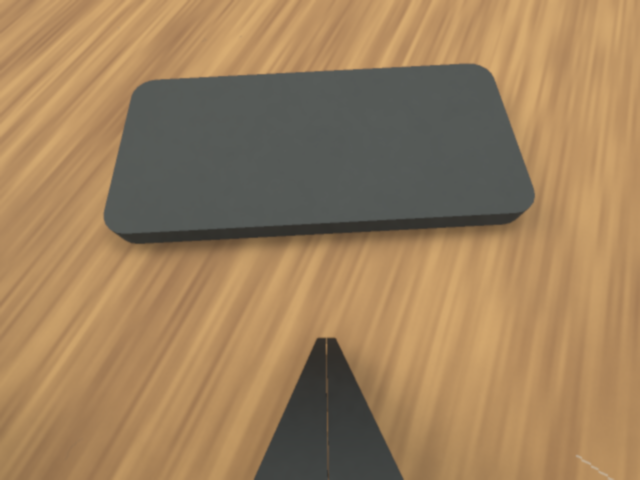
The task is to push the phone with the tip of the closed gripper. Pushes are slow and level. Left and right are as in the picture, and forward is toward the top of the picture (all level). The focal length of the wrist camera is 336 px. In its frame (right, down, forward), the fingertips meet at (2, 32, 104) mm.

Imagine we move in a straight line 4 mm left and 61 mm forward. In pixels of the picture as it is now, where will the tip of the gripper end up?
(316, 179)

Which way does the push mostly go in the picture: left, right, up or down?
up

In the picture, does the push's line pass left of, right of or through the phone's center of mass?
Through it

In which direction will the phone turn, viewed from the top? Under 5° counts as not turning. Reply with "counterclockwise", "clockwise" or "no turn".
no turn
